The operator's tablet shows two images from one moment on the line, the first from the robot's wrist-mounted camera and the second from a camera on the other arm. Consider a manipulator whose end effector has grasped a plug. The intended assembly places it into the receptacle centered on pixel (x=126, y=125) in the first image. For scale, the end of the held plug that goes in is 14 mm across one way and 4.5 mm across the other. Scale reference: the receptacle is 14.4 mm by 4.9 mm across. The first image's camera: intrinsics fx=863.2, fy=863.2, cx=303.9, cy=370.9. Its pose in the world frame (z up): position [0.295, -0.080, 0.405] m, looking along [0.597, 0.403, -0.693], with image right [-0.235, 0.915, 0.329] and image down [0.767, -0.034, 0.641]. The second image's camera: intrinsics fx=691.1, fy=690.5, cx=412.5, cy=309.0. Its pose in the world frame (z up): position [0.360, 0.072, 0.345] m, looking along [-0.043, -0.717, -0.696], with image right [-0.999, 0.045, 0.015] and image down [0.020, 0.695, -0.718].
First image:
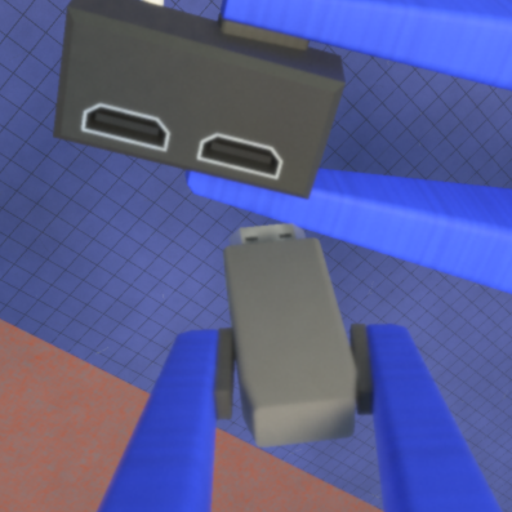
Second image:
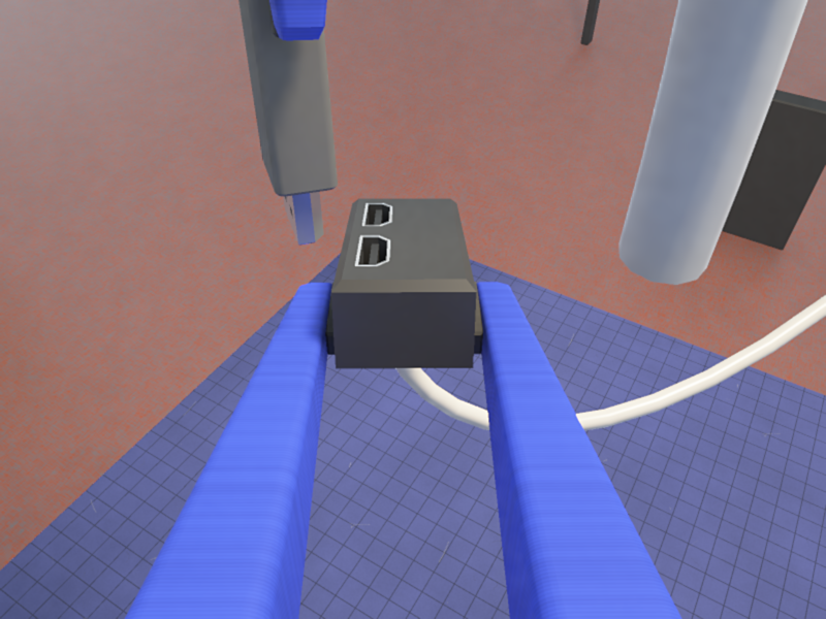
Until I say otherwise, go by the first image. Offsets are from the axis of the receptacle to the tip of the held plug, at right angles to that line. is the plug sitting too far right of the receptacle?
yes

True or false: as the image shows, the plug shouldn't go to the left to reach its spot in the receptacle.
False

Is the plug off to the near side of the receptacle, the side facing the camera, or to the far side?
far

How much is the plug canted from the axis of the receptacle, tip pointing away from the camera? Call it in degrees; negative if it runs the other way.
-2

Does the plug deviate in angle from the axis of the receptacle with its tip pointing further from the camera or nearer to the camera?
Nearer

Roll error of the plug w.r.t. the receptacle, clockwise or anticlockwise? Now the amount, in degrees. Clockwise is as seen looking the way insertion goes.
17° anticlockwise

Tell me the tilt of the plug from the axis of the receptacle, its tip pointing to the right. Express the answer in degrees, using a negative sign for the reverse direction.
-7

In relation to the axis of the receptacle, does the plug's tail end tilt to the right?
Yes
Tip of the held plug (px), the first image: (266, 235)
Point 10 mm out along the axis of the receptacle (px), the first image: (118, 149)
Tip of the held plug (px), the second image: (304, 225)
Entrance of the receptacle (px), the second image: (378, 214)
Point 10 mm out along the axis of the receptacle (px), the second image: (377, 166)
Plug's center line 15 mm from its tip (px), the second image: (294, 137)
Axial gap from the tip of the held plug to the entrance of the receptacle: 7.5 mm
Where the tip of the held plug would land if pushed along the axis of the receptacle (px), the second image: (307, 266)
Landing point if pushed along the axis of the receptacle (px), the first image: (266, 216)

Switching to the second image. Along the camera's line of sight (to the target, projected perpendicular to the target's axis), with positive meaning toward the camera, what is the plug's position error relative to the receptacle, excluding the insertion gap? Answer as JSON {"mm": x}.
{"mm": 27.5}
